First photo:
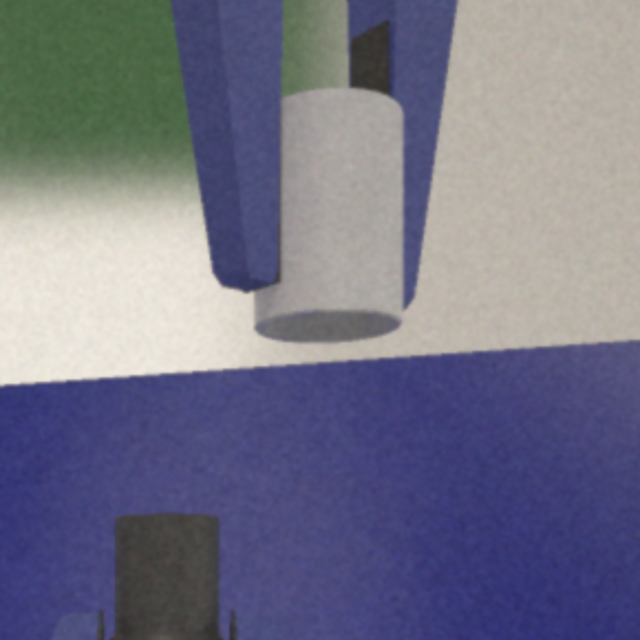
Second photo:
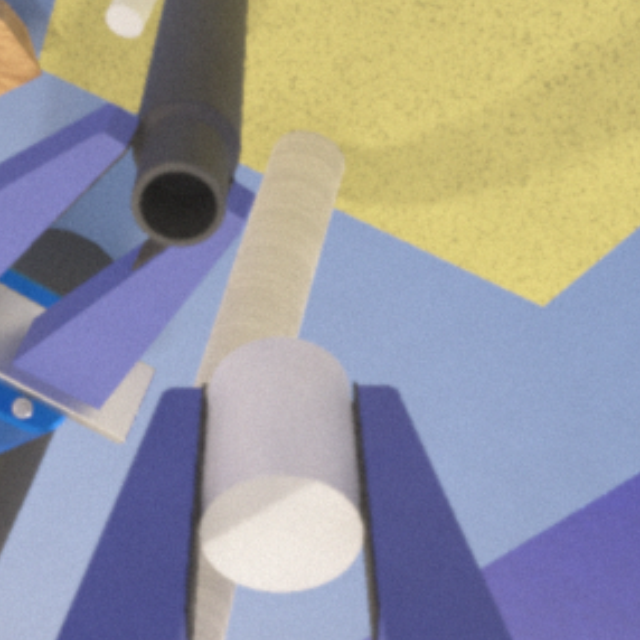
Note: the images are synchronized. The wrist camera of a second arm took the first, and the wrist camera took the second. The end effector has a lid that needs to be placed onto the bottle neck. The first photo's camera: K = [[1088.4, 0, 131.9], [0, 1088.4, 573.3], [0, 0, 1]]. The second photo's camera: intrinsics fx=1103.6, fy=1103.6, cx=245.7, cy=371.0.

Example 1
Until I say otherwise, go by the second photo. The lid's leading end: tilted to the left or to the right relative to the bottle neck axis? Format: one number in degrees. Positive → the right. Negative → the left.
0
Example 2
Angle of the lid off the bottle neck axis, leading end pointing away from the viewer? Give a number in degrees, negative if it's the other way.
0
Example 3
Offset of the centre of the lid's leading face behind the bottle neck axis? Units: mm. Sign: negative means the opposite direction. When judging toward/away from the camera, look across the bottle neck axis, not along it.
14
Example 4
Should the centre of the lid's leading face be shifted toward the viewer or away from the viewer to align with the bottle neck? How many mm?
Toward, 14 mm
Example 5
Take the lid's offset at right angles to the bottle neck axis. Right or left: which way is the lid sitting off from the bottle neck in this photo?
right
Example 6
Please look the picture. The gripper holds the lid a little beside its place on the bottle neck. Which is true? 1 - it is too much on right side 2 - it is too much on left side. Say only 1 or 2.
1
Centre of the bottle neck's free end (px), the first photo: x=167, y=516
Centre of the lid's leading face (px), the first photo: x=327, y=328
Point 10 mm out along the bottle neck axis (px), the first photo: x=167, y=440
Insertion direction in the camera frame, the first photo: [0.00, 1.00, 0.00]
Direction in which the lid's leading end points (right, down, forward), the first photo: [0.00, 1.00, 0.00]
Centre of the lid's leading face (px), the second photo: x=279, y=392
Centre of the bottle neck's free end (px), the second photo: x=178, y=206
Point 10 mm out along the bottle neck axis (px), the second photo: x=173, y=242
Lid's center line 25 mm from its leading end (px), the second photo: x=281, y=526
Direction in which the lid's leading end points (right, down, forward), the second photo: [0.02, -0.60, 0.80]
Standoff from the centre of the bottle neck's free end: 24 mm
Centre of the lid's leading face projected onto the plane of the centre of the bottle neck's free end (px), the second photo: x=278, y=295
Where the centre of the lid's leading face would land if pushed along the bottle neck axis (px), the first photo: x=327, y=514
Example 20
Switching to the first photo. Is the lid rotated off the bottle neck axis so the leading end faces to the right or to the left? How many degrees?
0°
